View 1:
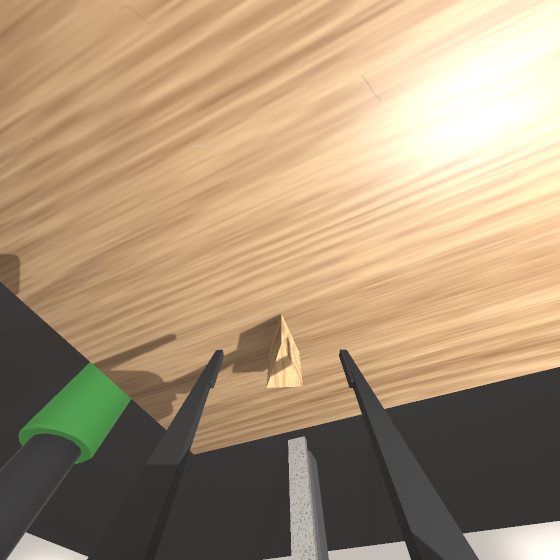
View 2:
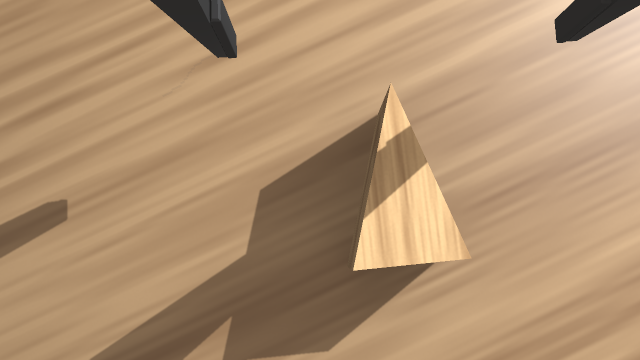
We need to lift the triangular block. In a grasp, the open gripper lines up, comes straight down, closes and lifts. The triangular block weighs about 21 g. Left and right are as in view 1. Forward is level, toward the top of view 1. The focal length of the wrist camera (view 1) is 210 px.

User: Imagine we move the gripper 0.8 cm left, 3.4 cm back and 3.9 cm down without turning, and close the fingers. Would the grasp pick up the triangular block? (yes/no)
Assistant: yes

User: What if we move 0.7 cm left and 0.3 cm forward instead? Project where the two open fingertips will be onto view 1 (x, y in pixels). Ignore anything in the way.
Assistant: [213, 348] and [330, 348]
